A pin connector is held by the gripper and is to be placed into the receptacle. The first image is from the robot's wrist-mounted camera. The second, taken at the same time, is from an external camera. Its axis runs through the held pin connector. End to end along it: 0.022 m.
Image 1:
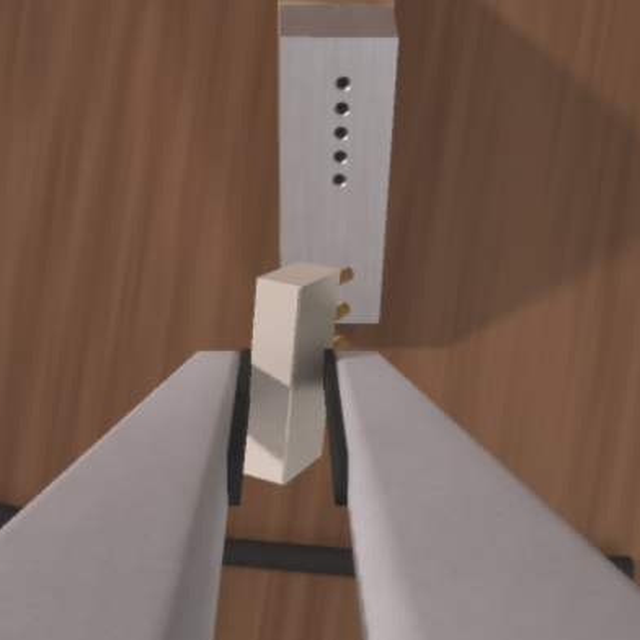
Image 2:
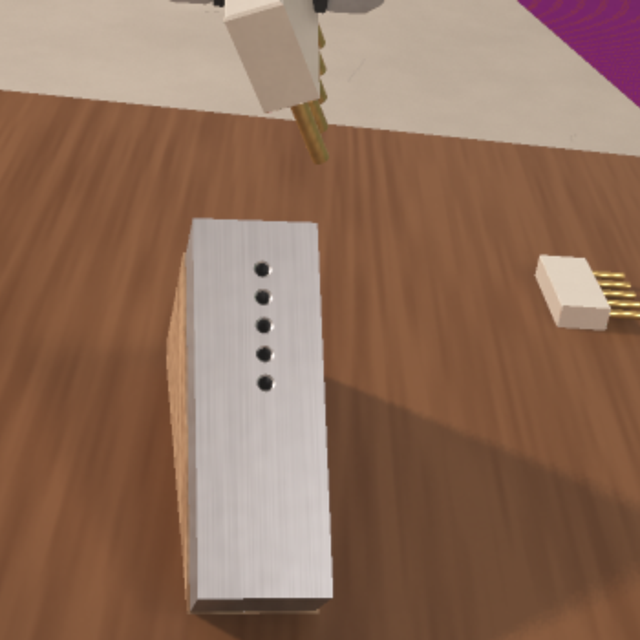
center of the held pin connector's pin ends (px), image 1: (340, 342)
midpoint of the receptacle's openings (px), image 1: (341, 133)
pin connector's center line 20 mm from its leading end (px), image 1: (277, 380)
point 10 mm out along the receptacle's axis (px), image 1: (343, 159)
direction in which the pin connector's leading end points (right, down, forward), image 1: [0.42, -0.28, 0.86]
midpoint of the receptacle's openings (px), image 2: (264, 325)
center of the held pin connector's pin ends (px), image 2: (319, 99)
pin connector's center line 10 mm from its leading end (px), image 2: (292, 29)
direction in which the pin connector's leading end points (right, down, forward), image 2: [0.32, 0.56, 0.76]
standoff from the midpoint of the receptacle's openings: 68.4 mm
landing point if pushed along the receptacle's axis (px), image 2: (246, 311)
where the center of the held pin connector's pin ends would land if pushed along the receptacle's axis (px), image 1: (326, 122)

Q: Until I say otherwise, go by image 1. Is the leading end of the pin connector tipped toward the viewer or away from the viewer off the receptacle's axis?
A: away

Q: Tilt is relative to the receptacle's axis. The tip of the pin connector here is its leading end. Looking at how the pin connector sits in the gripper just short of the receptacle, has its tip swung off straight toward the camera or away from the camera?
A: Its tip has swung 25° away from the camera.

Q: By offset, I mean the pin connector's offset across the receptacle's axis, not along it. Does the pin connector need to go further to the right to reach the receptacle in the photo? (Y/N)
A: Y

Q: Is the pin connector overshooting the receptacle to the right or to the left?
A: left

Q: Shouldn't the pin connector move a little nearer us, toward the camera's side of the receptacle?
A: No

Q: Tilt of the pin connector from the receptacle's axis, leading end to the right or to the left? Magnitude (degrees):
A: right, 24 degrees
